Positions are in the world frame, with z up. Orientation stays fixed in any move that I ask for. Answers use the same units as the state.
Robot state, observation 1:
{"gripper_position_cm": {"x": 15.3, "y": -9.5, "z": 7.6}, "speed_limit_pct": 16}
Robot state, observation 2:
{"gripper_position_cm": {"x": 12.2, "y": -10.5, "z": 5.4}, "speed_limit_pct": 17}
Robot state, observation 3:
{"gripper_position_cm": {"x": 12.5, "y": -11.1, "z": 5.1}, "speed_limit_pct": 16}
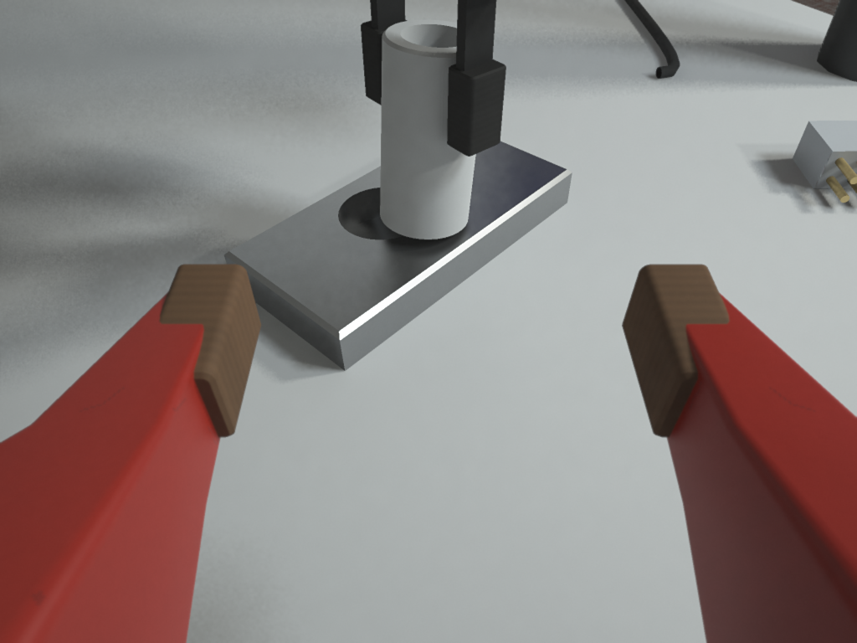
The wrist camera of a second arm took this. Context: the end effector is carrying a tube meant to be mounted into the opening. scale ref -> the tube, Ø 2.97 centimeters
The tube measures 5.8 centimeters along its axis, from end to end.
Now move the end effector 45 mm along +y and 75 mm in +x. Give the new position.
{"x": 20.0, "y": -6.6, "z": 5.1}

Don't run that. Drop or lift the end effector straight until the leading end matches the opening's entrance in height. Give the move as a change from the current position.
{"x": 0.0, "y": 0.0, "z": -0.3}

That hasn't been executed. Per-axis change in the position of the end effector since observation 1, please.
{"x": -2.8, "y": -1.6, "z": -2.5}

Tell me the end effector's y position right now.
-11.1 cm
